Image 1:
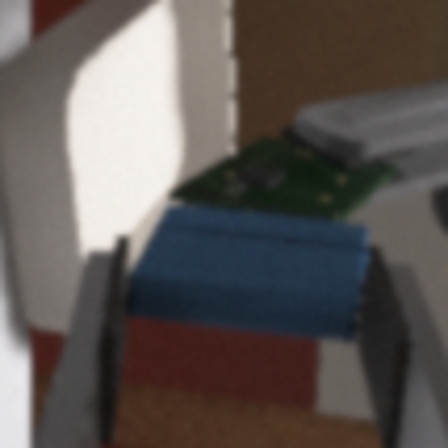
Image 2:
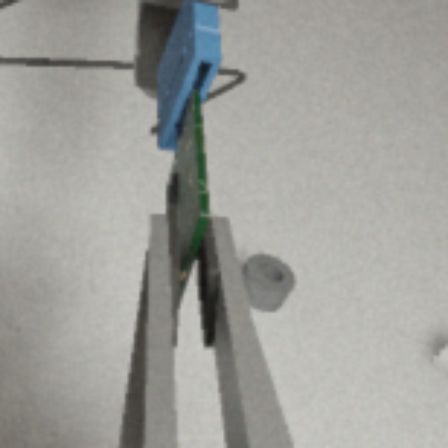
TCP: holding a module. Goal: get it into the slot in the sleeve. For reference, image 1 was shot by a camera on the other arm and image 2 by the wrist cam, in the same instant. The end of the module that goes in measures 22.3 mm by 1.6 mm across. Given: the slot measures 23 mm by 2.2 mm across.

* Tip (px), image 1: [244, 214]
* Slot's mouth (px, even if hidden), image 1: [265, 233]
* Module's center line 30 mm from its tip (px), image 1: [314, 164]
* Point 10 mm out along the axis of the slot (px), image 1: [274, 205]
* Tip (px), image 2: [182, 142]
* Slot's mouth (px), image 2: [188, 106]
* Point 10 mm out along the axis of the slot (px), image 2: [189, 144]
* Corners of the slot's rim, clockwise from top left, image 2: [201, 60], [212, 63], [176, 147], [165, 145]
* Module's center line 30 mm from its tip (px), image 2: [186, 239]
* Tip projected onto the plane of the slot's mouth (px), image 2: [181, 119]
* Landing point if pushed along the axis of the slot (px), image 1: [238, 231]
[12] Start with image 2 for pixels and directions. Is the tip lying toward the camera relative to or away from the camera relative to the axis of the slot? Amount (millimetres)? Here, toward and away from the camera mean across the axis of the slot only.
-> Away, 3.2 mm
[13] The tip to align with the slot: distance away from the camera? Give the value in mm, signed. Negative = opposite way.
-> -3.2
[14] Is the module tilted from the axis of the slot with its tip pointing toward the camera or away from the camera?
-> Away
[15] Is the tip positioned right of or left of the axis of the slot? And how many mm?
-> Left, 1.3 mm
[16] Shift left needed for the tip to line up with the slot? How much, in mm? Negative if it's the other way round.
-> -1.3
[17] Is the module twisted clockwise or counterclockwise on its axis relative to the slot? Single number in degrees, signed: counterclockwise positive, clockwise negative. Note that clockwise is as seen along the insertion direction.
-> 3
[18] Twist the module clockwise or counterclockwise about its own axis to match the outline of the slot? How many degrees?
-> Clockwise, 3°
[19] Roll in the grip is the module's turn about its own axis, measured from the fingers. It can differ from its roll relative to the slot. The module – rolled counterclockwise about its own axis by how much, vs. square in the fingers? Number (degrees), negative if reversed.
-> -11
